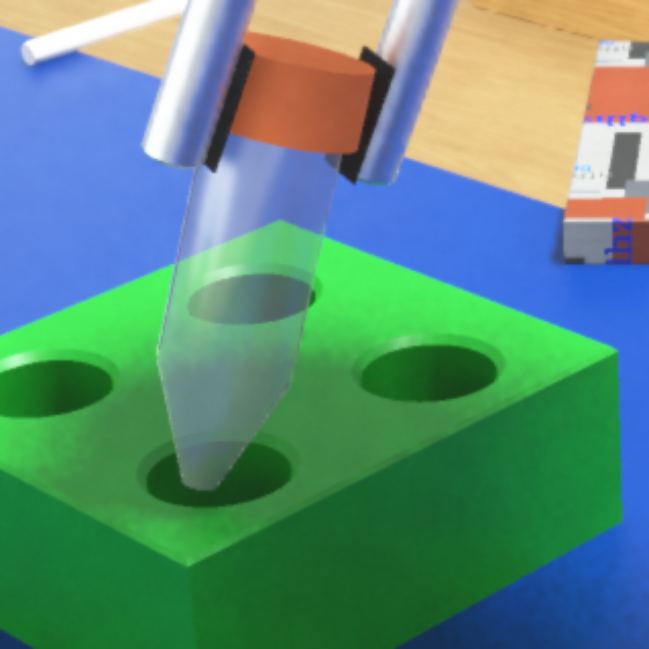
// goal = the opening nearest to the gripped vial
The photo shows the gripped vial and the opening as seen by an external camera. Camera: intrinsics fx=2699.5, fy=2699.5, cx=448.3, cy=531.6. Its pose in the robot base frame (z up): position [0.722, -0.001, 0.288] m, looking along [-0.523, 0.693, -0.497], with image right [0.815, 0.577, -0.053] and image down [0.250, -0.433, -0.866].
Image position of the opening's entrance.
(218, 467)

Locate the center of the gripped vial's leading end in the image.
(199, 484)

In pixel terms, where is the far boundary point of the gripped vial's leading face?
(197, 479)

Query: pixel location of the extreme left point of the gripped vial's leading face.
(182, 481)

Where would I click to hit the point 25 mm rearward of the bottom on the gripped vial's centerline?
(225, 359)

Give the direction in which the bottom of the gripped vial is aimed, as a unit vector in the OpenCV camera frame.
[-0.23, 0.93, 0.29]

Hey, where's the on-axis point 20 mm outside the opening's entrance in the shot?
(208, 374)

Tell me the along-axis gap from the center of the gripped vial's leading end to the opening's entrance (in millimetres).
3.0

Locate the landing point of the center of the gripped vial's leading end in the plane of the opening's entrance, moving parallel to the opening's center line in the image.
(200, 498)

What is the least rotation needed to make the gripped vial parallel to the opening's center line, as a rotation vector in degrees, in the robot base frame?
[19, -6, 0]

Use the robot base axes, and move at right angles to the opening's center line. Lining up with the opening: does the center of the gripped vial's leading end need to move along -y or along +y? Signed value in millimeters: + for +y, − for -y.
11.4

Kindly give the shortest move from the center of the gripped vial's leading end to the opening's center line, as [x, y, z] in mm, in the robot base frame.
[-5.1, 11.4, 0.0]

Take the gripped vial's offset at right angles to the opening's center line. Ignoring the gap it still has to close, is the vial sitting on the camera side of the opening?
Yes

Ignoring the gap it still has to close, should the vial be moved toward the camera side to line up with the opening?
No

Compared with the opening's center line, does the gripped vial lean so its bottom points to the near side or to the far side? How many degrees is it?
10° to the near side

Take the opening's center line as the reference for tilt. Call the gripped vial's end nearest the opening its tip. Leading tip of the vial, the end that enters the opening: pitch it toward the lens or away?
Away

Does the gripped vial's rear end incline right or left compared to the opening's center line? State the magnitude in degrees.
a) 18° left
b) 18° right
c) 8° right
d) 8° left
b

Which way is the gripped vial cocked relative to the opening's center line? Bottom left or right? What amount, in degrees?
18° left

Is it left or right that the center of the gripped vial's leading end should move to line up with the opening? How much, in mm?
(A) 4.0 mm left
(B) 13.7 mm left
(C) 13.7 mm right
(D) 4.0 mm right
D

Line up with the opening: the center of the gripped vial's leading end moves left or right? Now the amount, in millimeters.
4.0 mm right
